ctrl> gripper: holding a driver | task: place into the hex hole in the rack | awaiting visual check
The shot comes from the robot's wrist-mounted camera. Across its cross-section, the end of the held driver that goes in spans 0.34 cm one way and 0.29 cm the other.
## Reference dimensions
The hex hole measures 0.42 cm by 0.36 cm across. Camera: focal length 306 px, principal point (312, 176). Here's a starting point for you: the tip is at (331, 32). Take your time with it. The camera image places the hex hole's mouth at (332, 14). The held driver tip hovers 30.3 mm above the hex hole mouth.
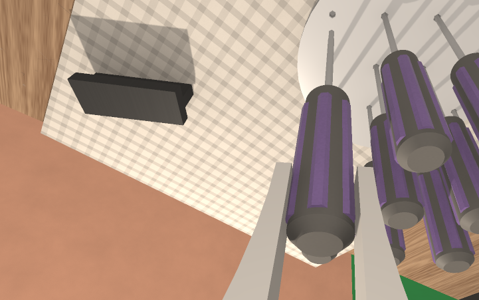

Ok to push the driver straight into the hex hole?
Yes. It's lined up and straight, so slide it straight in.
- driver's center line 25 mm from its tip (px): (330, 51)
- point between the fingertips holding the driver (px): (323, 178)
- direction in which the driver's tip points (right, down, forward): [0.07, -0.71, 0.70]
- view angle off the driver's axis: 20°
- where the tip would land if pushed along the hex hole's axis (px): (332, 14)
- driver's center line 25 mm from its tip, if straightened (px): (330, 51)
